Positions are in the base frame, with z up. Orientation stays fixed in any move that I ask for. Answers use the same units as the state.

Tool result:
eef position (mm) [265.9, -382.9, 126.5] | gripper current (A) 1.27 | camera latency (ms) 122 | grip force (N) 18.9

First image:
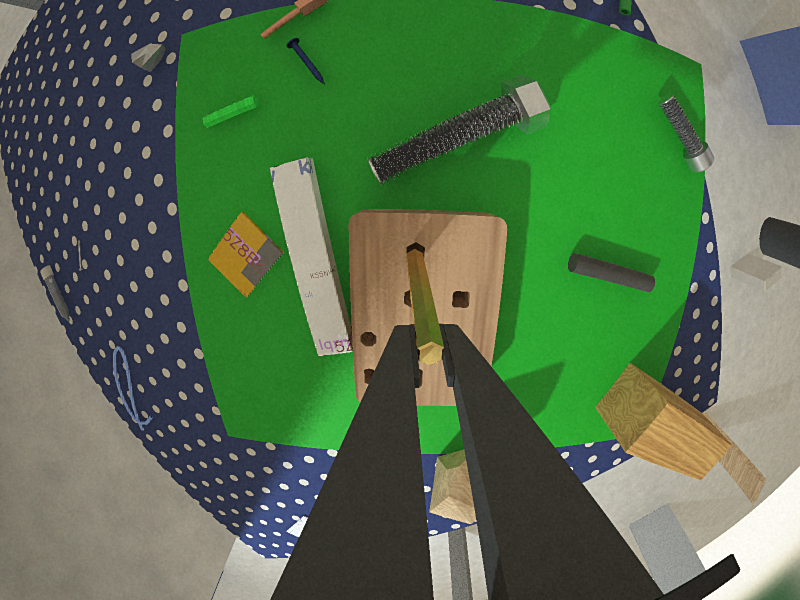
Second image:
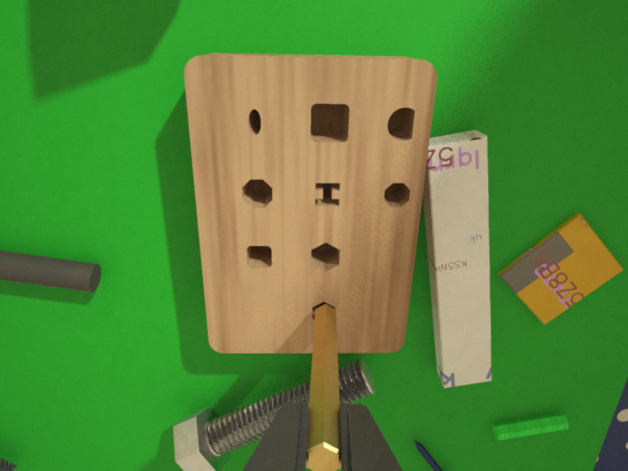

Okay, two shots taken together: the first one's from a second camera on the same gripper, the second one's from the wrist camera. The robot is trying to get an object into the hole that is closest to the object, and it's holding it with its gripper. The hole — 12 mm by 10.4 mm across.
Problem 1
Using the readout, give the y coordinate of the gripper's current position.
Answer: -382.9 mm
